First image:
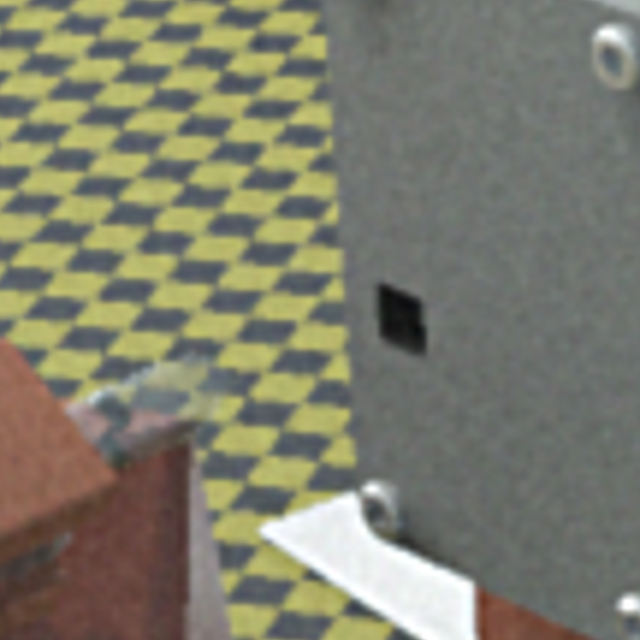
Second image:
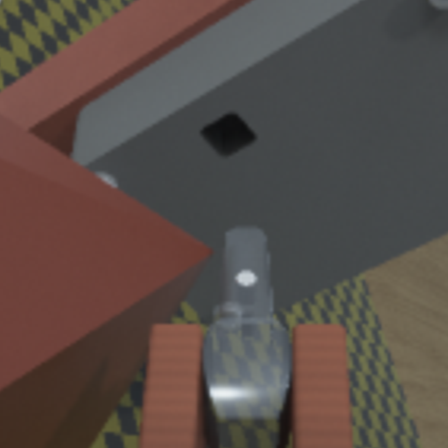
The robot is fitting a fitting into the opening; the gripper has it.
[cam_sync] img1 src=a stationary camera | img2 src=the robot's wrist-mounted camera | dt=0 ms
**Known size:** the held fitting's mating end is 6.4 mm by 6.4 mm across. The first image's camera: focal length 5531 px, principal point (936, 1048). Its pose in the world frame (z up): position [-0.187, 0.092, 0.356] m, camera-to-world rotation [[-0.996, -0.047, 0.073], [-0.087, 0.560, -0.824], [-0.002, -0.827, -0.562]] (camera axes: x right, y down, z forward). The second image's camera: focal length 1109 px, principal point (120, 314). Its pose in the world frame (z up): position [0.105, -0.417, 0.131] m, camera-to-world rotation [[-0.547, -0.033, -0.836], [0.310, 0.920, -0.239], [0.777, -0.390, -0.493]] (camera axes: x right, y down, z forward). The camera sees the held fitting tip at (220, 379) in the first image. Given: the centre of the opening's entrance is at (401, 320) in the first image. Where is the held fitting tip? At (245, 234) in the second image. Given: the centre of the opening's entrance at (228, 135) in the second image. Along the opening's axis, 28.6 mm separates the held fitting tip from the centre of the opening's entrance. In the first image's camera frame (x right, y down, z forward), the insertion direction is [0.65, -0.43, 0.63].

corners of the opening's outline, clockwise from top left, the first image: (377, 283), (421, 301), (424, 357), (381, 339)
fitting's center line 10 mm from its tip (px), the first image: (155, 410)
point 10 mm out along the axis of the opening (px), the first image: (340, 350)
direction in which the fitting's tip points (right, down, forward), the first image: [0.65, -0.43, 0.63]
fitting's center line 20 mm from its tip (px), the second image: (246, 325)
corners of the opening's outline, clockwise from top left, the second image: (200, 131), (233, 112), (256, 138), (223, 157)
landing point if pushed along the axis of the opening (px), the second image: (244, 125)
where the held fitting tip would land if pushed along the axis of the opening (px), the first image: (398, 293)
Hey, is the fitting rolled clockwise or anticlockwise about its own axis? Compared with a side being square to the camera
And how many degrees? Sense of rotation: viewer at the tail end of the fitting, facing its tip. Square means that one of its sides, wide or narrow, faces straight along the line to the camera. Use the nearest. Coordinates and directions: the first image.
Unclear from this view: probably between 1.0° anticlockwise and 43.0° anticlockwise. I'd look again from closer, or from another side.
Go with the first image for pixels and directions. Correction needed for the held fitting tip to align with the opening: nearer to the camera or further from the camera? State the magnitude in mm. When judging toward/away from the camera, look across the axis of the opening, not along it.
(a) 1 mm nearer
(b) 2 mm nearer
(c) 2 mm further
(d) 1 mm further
c
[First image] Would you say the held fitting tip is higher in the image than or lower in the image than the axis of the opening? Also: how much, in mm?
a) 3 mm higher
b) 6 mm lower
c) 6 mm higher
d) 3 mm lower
a
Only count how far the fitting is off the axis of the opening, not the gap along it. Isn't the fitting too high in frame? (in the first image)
Yes
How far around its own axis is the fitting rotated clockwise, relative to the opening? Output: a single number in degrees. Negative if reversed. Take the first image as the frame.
34.0
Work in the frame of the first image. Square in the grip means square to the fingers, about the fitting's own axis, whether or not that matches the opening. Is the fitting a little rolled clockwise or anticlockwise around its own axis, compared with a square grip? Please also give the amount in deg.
0.6° clockwise
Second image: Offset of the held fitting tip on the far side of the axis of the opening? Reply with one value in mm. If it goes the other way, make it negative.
-2
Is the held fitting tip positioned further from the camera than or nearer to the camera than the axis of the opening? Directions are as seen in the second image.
nearer
